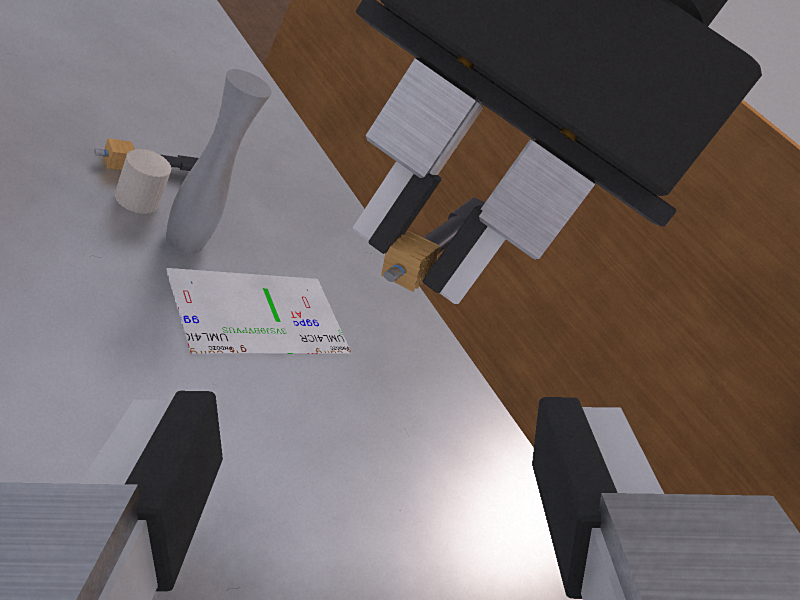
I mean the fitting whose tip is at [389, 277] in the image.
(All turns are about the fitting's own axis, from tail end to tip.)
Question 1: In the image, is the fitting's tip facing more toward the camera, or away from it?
Toward

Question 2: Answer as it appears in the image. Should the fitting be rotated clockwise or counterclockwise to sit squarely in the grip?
Clockwise
